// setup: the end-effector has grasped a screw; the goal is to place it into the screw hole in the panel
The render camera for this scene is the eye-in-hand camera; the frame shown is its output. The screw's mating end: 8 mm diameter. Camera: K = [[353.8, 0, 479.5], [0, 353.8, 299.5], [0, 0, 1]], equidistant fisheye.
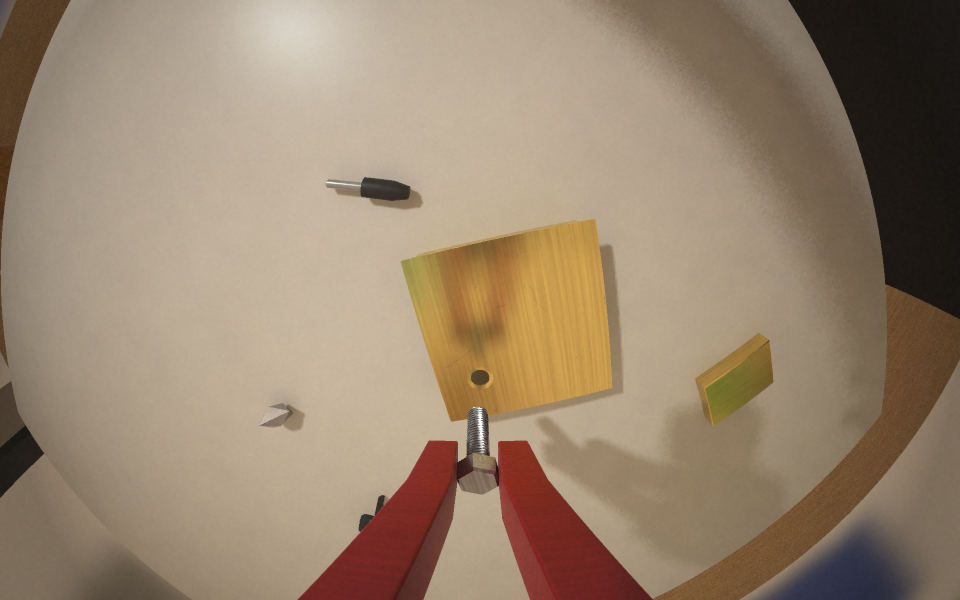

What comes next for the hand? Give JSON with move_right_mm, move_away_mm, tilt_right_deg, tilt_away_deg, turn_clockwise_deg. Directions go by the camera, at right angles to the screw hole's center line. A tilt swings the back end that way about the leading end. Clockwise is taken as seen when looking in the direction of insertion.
{"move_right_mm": 1.0, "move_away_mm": 0.5, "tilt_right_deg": 0, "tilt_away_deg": -3, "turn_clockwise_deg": 0}
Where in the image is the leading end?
(477, 414)
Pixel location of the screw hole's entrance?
(480, 378)
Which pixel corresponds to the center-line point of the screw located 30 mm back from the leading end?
(478, 473)
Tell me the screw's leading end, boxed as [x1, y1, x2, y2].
[467, 406, 487, 421]
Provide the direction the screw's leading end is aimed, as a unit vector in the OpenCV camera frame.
[-0.01, -0.37, 0.93]
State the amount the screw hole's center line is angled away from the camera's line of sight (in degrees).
32 deg
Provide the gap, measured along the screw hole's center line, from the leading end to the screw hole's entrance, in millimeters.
26.8 mm
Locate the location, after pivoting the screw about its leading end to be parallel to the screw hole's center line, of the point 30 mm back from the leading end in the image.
(477, 470)
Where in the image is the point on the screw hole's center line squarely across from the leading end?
(480, 414)
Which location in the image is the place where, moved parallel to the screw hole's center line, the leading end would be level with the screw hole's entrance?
(478, 377)
